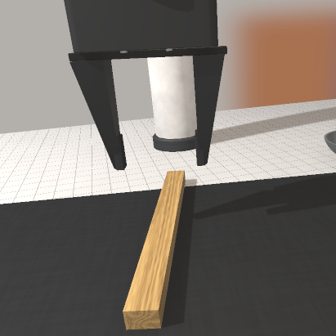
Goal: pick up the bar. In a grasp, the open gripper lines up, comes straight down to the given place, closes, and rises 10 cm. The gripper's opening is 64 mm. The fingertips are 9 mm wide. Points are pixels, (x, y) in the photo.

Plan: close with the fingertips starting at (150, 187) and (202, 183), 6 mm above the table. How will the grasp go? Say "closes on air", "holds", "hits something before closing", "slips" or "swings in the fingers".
holds
